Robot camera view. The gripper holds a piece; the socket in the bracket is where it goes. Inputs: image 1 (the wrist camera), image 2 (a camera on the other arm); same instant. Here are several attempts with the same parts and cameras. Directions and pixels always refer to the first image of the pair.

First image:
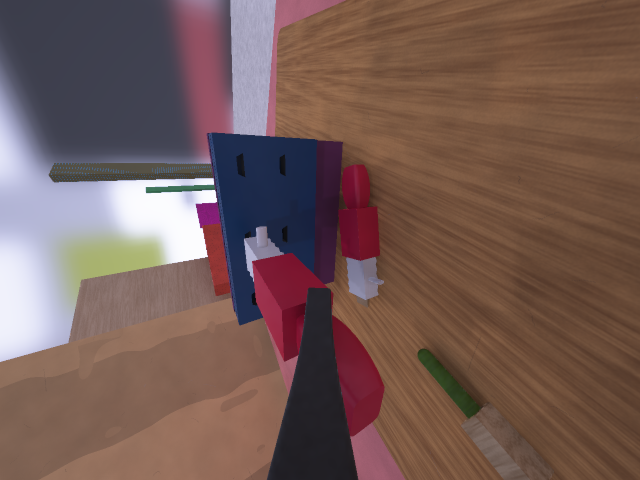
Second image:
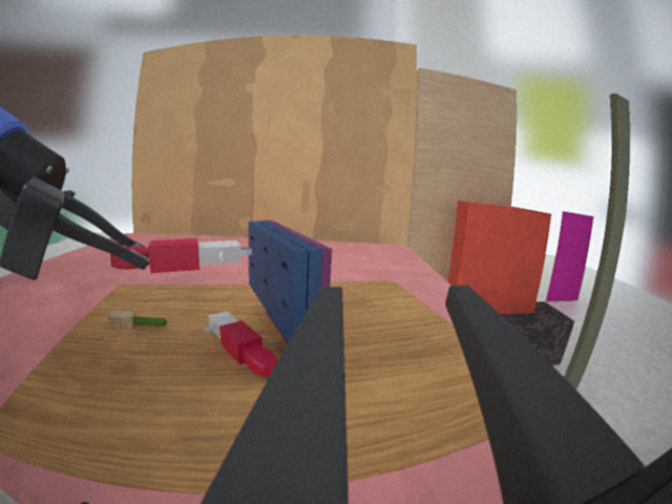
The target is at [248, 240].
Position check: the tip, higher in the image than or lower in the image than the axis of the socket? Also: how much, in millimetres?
0 mm
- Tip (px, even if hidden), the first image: [252, 247]
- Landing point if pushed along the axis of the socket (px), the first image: [248, 240]

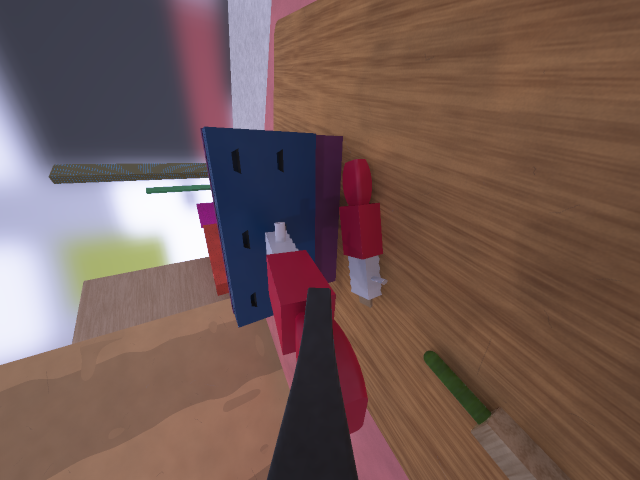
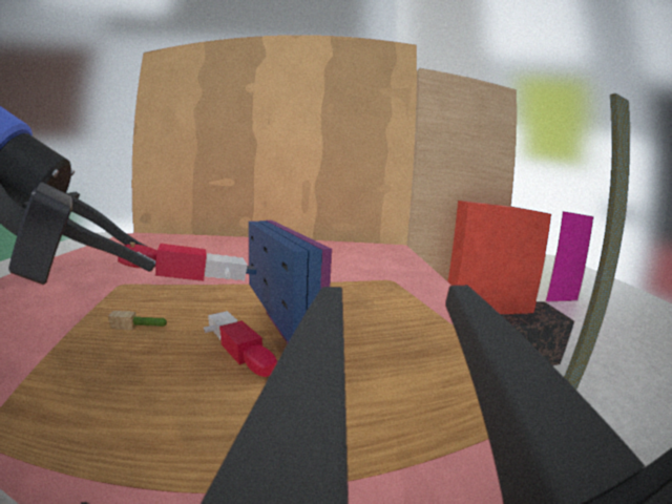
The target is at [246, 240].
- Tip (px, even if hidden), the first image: [274, 241]
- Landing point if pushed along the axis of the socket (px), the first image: [270, 237]

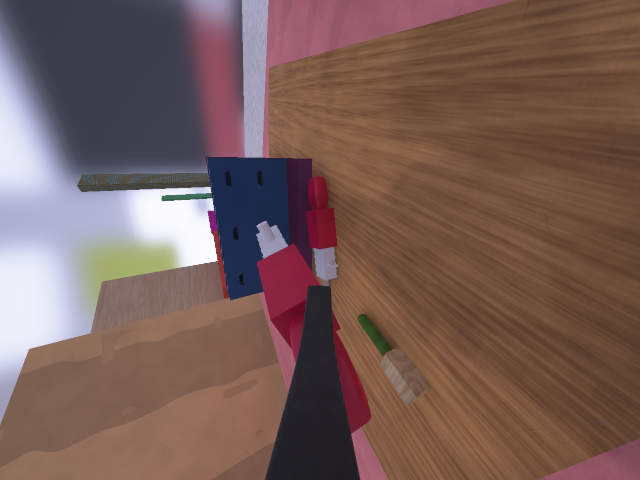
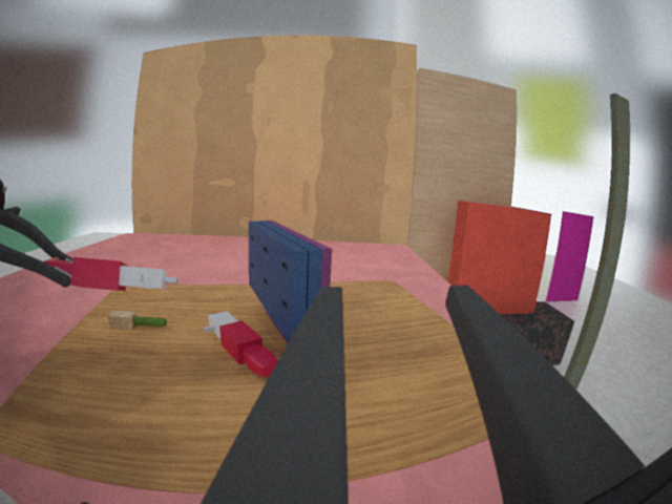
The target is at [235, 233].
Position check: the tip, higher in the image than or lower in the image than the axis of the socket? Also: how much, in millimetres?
Higher, 16 mm
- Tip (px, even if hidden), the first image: [271, 237]
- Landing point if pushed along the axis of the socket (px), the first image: [249, 214]

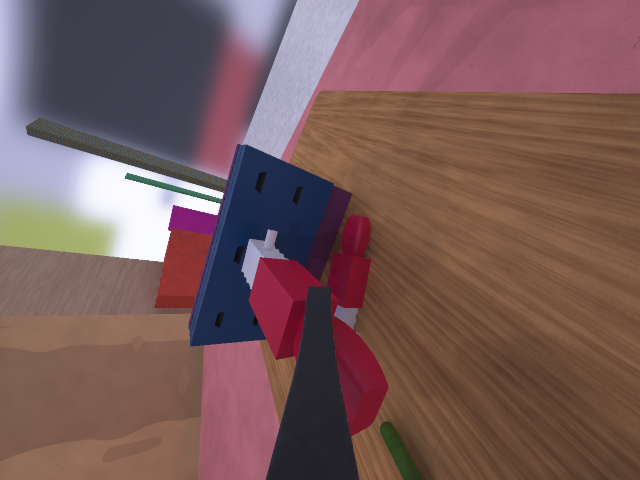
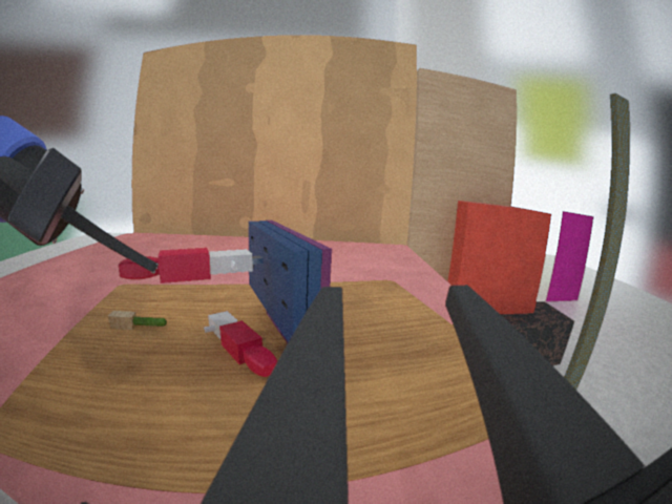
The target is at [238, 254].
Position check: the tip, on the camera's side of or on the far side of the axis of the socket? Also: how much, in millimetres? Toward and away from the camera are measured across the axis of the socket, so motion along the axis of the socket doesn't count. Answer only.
0 mm
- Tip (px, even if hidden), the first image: [252, 250]
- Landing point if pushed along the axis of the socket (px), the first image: [250, 248]

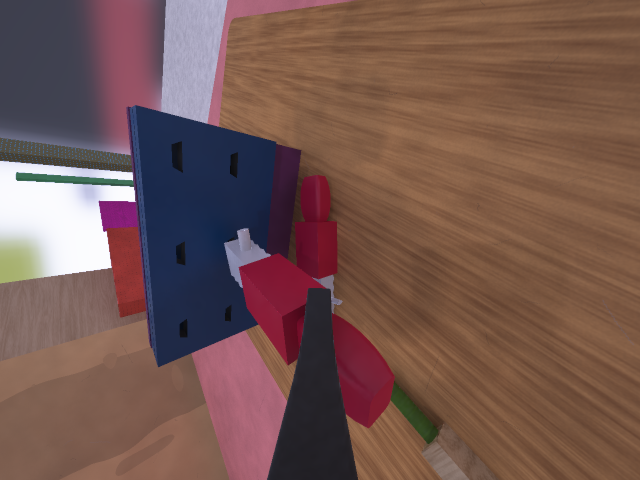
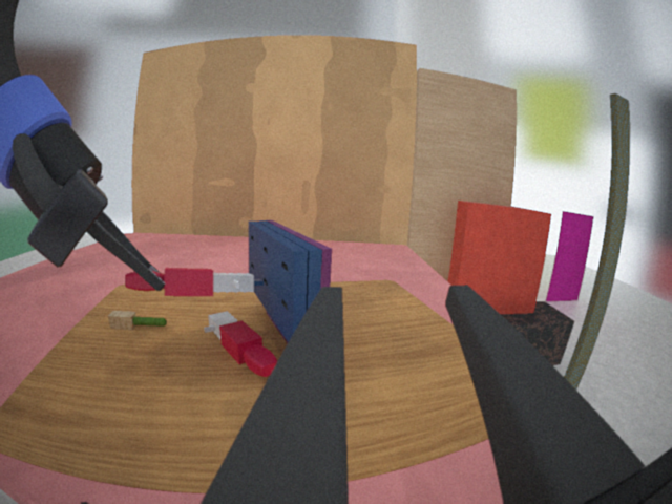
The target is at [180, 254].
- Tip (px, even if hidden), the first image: [233, 250]
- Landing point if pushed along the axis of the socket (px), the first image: [231, 248]

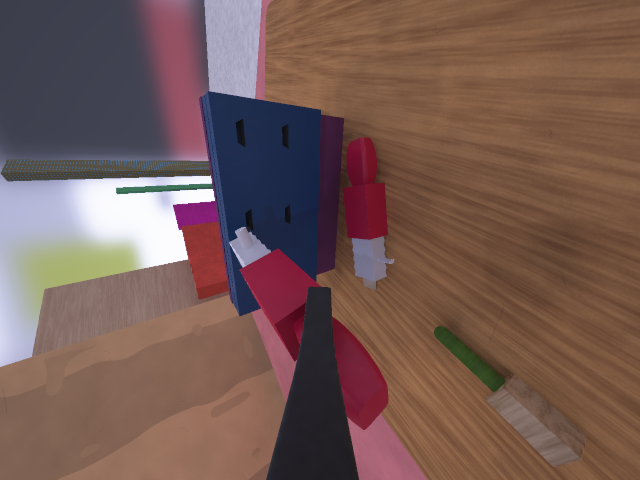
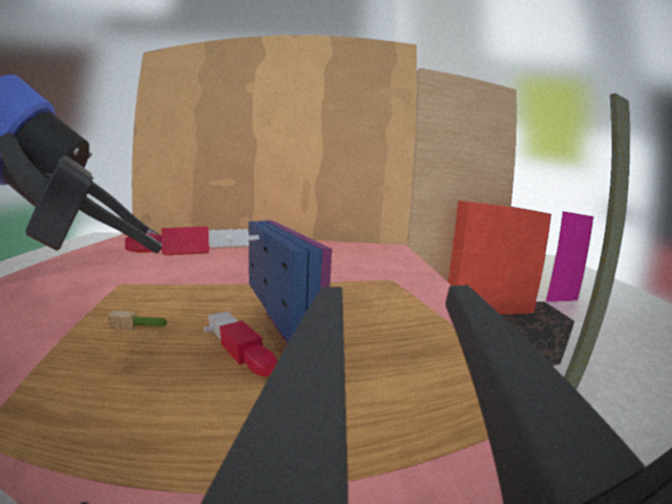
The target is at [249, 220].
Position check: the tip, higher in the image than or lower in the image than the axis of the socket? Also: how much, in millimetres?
Lower, 13 mm
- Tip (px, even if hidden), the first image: [242, 245]
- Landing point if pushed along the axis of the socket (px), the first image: [241, 243]
